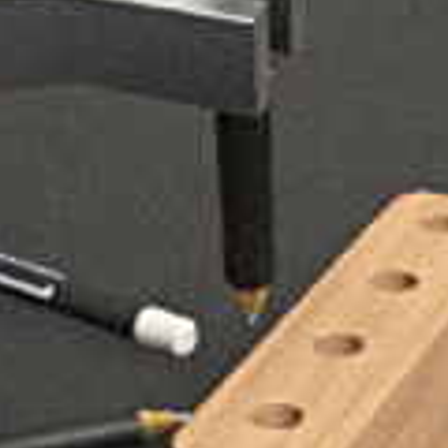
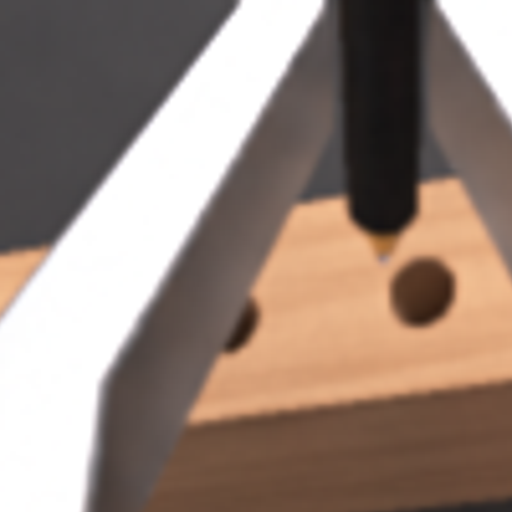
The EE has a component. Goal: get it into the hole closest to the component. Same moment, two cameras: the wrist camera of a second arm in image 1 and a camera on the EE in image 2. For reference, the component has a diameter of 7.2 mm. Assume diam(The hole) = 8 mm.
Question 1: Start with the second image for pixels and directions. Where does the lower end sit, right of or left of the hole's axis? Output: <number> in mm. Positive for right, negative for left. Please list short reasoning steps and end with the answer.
Lower end at (383, 261), hole at (421, 292)
Gap along the axis ≈ 15.5 mm
Pushed straight in, it lands at (433, 316)
Its miss has a component of 12.5 px right
Scale that way ≈ 8.72 px/mm
Offset = 12.5 / 8.72 = 1.4 mm
Answer: 1.4
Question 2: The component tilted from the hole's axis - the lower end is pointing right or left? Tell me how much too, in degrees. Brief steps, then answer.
Lower end at (383, 261)
30 mm back along its center line: (381, 79)
If it were straight, that would be at (263, 128)
The difference has a component of 109.3 px right
At about 10.69 px/mm, that's 109.3 / 10.69 = 10.2 mm
Its rear end leans asin(10.2 / 30) = 20° that way, so its lower end points left
Answer: 20° left
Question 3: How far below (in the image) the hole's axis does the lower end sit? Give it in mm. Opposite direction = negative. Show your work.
Lower end at (383, 261), hole at (421, 292)
Gap along the axis ≈ 15.5 mm
Pushed straight in, it lands at (433, 316)
Its miss has a component of 26.4 px down in the image
Scale that way ≈ 8.72 px/mm
Offset = 26.4 / 8.72 = 3.0 mm
Answer: 3.0
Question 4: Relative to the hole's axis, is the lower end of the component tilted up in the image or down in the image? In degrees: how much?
8° down
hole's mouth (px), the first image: (276, 415)
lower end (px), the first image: (252, 321)
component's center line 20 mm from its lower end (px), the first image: (247, 222)
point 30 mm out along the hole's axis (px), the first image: (275, 226)
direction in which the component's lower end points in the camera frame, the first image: [0.06, 0.55, 0.83]
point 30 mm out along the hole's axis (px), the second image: (317, 175)
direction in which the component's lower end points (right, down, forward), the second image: [0.00, 0.69, 0.72]
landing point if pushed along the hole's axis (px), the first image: (253, 415)
